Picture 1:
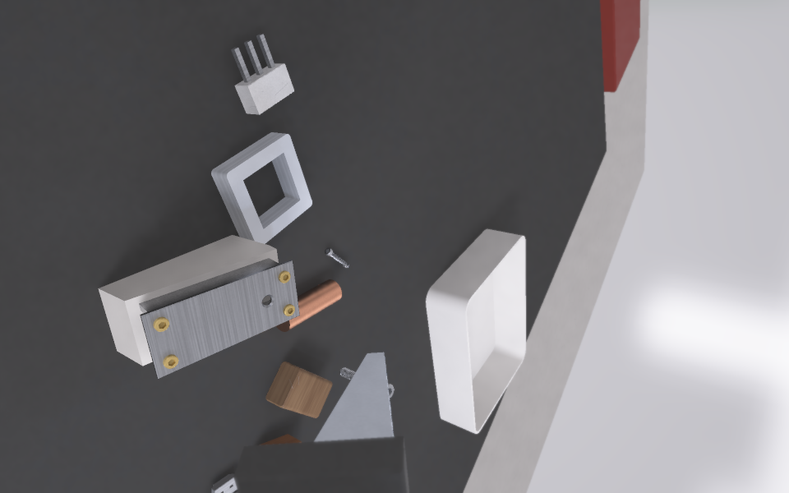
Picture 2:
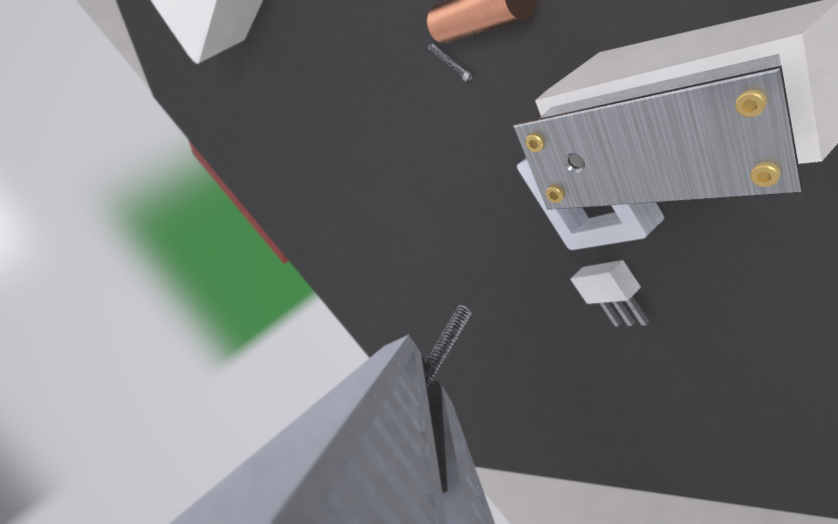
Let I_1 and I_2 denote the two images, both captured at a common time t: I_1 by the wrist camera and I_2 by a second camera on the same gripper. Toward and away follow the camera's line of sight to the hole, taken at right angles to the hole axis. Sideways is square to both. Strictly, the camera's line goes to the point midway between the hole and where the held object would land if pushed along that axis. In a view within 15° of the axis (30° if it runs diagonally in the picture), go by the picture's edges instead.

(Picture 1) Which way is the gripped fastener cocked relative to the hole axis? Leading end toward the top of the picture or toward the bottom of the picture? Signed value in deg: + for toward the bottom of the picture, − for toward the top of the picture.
7
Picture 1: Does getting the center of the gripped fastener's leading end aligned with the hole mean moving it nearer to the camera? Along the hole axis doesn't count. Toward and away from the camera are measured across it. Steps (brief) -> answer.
Picture 1: leading end at [343, 371], hole at [268, 301]
Picture 2: leading end at [464, 309], hole at [574, 163]
Let g be the gap along the axis, d the offset away from picture 1's camera, and s the offset downward in picture 1
s ≈ 6.1 mm
In picture 1 it looks 33.5 mm out along the axis: 0.61 g + 0.79 d - 0.02 s = 33.5
In picture 2 it looks 3.3 mm across the axis (right is positive): -1.0 d - 0.08 s = 3.3
Solving: g = 60.0 mm, d = -3.8 mm
Final answer: No
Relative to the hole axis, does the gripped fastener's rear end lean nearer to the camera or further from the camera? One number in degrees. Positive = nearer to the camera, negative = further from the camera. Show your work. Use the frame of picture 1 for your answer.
If it were straight, the gripped fastener would be seen about 48° from end-on
It's seen about 40° from end-on
Its rear end leans 48 - 40 = 8° nearer to the camera, so its leading end points further from the camera
Final answer: 8
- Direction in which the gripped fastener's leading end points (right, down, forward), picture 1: [-0.66, -0.08, 0.75]
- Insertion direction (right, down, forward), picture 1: [-0.68, -0.26, 0.68]
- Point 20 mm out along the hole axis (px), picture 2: [537, 204]
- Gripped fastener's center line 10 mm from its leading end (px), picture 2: [439, 351]
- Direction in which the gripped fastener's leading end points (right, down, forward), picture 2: [0.50, -0.74, 0.45]
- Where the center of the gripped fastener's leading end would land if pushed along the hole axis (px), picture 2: [598, 156]
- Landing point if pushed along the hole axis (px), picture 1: [253, 309]
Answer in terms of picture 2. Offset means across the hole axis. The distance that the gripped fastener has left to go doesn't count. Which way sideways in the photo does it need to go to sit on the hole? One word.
left
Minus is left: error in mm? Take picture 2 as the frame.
3.5 mm
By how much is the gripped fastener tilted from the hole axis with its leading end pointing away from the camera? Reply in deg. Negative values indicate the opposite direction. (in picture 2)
-6
